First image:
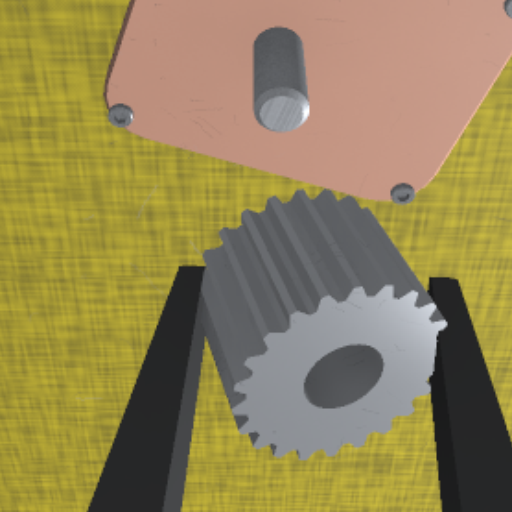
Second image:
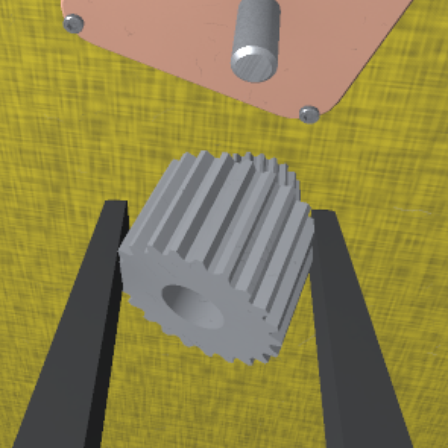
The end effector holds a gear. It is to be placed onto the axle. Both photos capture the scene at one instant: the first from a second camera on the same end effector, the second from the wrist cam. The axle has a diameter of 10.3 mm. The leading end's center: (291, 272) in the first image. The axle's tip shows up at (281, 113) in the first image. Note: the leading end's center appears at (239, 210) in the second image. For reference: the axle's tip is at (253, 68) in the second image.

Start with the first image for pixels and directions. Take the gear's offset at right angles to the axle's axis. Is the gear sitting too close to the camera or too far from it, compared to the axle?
Too close
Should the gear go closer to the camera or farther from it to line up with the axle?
Farther
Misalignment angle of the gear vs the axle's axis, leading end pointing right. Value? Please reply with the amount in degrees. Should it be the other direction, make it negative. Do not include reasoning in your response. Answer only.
-17
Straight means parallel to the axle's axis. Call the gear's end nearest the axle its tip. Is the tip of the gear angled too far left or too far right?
Too far left
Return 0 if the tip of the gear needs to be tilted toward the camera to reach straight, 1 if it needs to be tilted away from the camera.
0
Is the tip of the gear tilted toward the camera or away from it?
away
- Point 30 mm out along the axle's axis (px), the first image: (288, 232)
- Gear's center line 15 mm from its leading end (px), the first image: (329, 348)
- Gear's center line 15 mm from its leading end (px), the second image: (204, 281)
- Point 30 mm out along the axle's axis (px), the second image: (243, 170)
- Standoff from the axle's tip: 39 mm
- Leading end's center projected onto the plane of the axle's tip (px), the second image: (253, 70)
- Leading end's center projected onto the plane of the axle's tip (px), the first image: (281, 110)
